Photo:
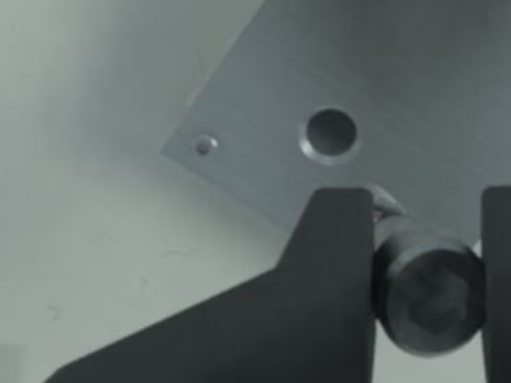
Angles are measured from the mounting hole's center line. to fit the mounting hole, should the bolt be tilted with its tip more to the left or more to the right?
right
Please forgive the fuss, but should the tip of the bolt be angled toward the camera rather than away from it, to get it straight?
Yes
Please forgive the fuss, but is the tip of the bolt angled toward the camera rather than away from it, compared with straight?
No
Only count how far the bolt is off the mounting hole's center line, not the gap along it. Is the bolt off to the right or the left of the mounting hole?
It's off to the right.
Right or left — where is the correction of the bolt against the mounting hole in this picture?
Left
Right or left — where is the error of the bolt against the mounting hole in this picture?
Right
